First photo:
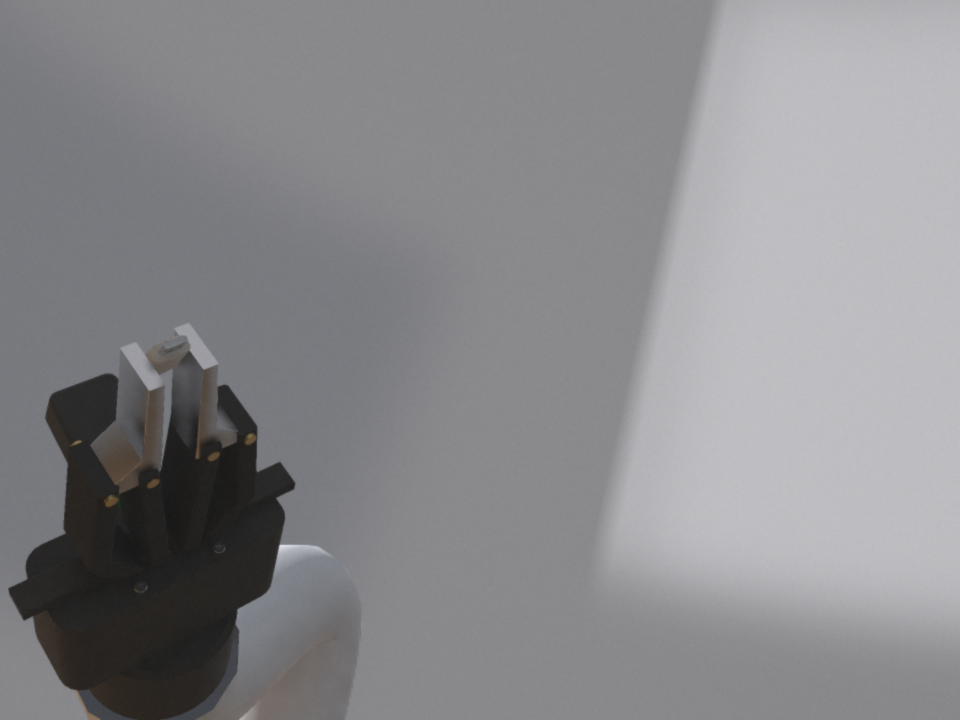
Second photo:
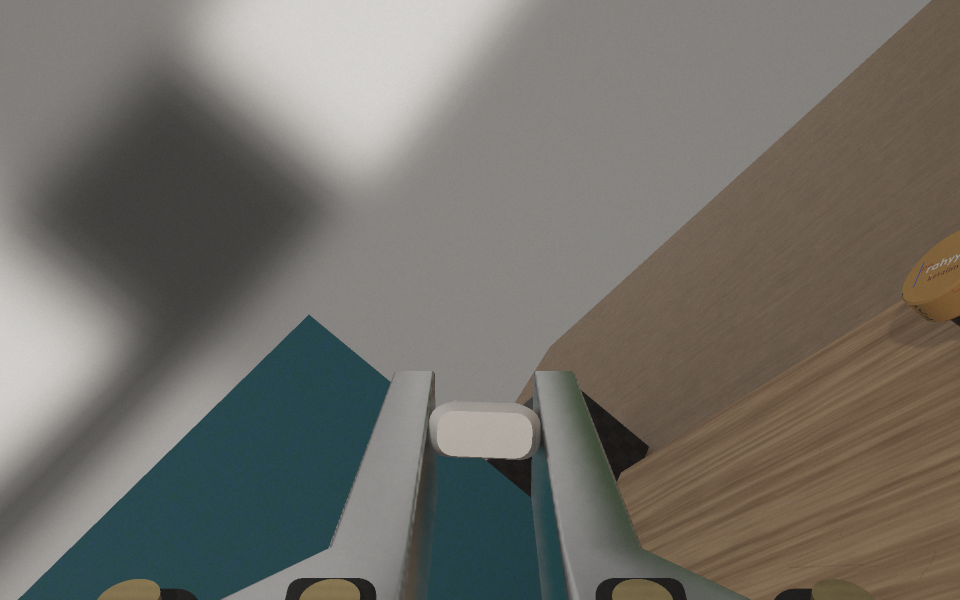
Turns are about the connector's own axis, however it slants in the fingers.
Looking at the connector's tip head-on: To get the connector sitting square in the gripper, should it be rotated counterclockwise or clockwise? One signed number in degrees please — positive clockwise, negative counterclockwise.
2.2
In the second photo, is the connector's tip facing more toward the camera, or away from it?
Away
